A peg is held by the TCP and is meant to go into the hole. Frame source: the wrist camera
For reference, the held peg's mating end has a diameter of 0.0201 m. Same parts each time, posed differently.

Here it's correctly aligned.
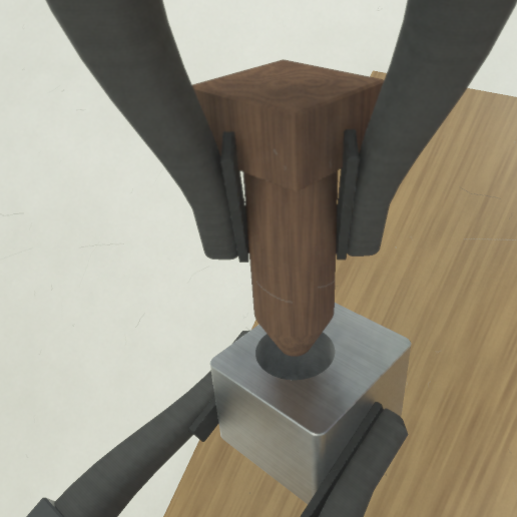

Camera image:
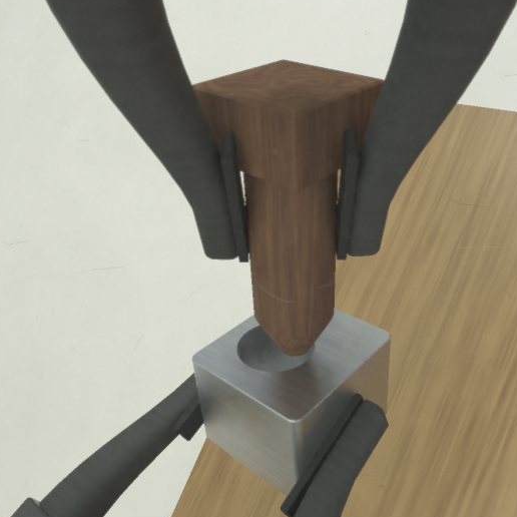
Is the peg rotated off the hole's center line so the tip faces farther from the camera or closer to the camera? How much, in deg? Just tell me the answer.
Farther, 4°
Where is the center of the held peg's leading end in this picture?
(295, 345)
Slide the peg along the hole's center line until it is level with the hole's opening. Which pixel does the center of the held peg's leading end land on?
(295, 350)
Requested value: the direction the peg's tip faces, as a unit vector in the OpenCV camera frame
[0.00, 0.83, 0.56]
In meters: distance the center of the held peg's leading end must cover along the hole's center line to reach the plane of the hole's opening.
0.002 m

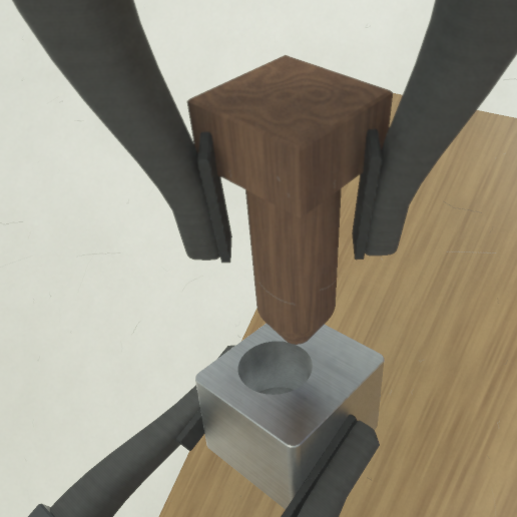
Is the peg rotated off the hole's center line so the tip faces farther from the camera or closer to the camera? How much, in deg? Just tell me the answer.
Farther, 9°
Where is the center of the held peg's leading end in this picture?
(296, 332)
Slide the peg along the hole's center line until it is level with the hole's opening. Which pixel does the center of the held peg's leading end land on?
(297, 366)
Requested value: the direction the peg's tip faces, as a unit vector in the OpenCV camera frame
[0.00, 0.73, 0.68]
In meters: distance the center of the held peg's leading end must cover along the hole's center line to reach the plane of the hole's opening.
0.013 m

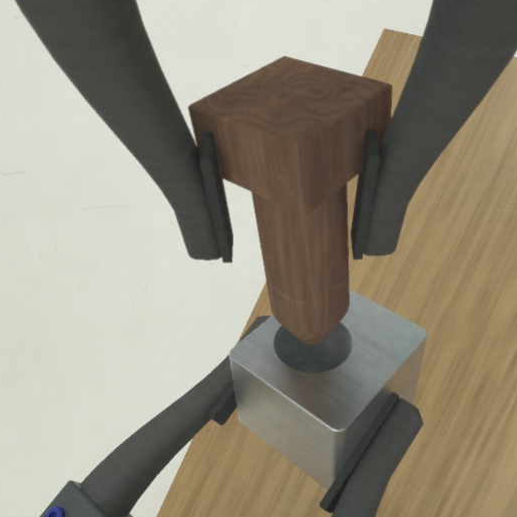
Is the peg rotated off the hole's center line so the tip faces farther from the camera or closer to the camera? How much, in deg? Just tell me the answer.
Farther, 3°
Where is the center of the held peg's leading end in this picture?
(312, 332)
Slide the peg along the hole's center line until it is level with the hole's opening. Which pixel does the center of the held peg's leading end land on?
(312, 335)
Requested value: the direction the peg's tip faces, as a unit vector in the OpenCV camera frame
[0.07, 0.74, 0.67]
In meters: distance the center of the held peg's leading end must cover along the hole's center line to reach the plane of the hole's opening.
0.001 m

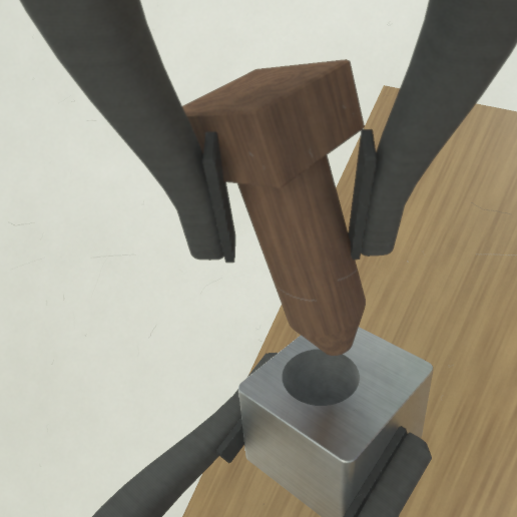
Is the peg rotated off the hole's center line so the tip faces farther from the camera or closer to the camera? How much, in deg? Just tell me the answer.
Closer, 2°
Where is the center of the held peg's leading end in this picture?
(337, 344)
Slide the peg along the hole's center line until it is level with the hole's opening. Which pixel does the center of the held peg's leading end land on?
(336, 375)
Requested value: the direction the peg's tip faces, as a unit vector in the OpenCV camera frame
[0.26, 0.82, 0.51]
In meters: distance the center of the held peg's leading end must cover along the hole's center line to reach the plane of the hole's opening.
0.011 m

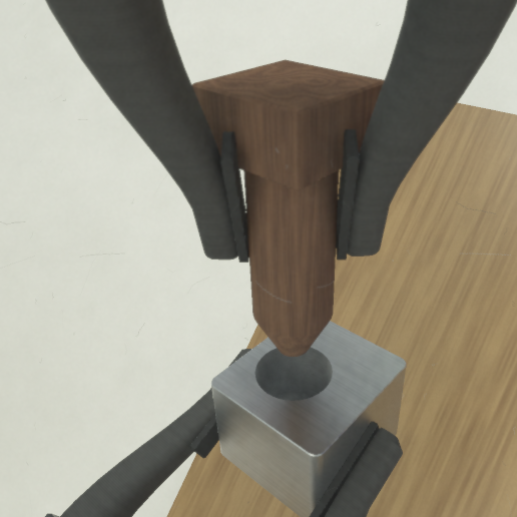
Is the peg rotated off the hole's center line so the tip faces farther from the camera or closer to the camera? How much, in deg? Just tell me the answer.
0°
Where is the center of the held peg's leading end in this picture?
(293, 346)
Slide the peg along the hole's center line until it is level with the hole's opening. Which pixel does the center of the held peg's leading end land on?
(293, 371)
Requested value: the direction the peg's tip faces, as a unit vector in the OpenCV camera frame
[-0.01, 0.84, 0.55]
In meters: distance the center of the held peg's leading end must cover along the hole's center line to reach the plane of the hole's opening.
0.009 m

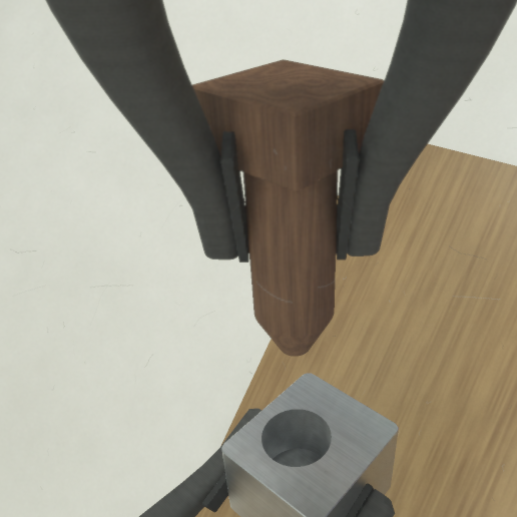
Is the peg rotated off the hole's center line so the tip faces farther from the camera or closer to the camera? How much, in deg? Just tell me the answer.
0°
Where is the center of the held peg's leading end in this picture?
(295, 345)
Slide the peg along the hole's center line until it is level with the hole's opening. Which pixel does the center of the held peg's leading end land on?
(297, 436)
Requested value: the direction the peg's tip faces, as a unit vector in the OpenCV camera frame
[0.00, 0.83, 0.56]
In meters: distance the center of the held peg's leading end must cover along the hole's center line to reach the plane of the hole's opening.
0.037 m

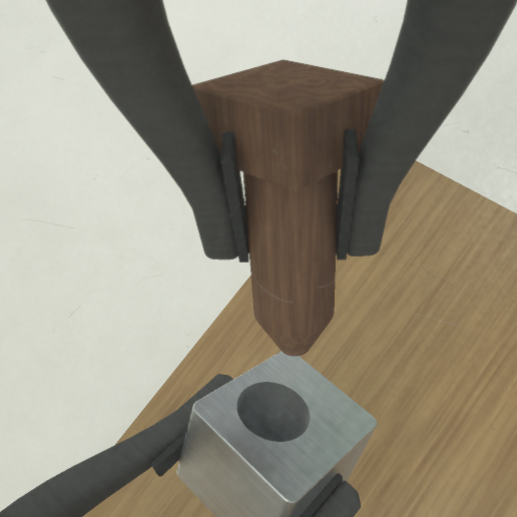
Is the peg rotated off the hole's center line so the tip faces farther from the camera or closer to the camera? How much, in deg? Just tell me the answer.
Farther, 5°
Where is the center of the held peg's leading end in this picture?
(295, 345)
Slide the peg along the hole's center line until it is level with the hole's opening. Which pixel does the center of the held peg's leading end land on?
(274, 402)
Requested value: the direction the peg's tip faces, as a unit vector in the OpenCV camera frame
[0.00, 0.83, 0.56]
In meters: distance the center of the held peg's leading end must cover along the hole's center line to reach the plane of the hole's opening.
0.022 m
